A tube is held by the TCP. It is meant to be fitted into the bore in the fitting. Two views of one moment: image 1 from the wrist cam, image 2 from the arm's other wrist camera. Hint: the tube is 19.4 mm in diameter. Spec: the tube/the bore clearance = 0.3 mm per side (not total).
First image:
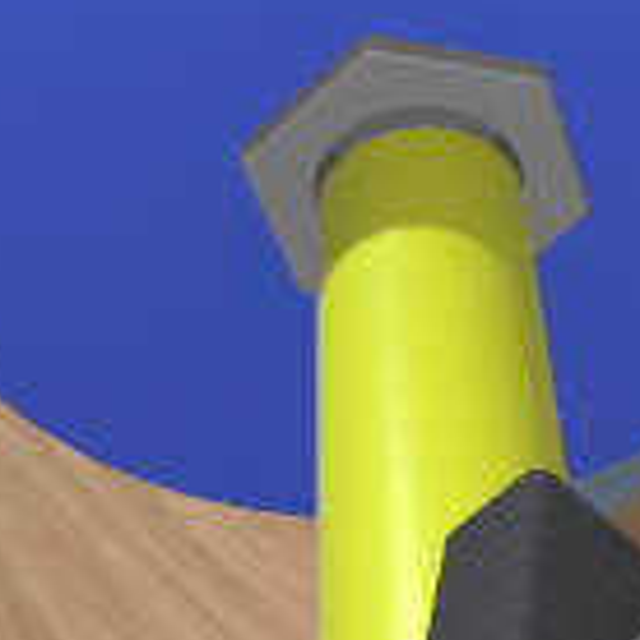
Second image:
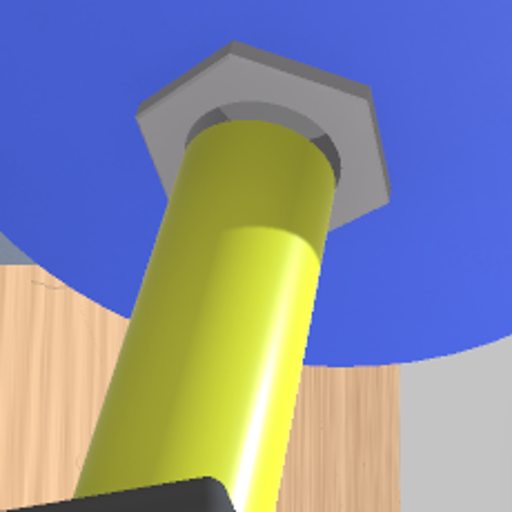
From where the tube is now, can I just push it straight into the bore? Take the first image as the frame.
Yes. It's lined up and straight, so push it straight in.
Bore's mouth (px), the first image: [420, 190]
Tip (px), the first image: [421, 209]
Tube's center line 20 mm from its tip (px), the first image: [433, 354]
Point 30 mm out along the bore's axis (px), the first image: [437, 412]
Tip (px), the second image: [257, 178]
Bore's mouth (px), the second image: [261, 161]
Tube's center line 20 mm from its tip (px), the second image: [226, 301]
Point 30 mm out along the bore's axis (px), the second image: [213, 350]
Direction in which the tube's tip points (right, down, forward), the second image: [0.24, -0.72, 0.65]
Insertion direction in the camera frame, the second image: [0.24, -0.72, 0.65]
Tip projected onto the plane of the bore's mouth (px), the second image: [261, 161]
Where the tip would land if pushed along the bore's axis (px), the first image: [420, 190]
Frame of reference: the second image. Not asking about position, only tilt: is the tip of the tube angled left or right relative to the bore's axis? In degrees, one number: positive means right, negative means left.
0
